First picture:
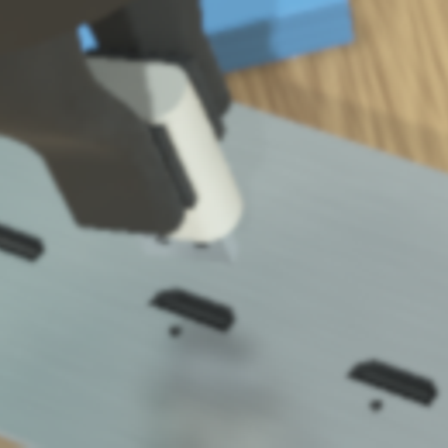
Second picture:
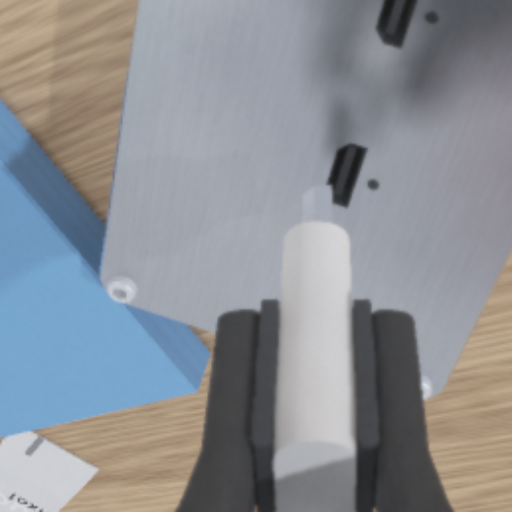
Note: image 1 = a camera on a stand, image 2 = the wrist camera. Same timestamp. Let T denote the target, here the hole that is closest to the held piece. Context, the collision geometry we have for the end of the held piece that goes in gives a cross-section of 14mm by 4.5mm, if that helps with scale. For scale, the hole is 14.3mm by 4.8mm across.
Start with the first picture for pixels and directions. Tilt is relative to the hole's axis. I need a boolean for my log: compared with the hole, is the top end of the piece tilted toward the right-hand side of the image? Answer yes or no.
no
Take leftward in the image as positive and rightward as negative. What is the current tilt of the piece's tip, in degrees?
-9°
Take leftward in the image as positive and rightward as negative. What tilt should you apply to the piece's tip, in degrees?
9°
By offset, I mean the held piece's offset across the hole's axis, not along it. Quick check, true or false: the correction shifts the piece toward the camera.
True
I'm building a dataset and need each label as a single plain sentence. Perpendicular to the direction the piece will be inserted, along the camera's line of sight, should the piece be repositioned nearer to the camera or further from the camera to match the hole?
It should be repositioned nearer to the camera.
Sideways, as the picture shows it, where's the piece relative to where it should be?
Too far right
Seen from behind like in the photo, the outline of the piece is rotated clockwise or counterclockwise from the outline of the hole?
counterclockwise
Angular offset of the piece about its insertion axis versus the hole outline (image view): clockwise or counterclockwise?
counterclockwise
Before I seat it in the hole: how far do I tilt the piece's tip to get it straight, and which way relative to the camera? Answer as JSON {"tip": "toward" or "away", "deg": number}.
{"tip": "toward", "deg": 8}
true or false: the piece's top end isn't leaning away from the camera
true
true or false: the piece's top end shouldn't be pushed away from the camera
false
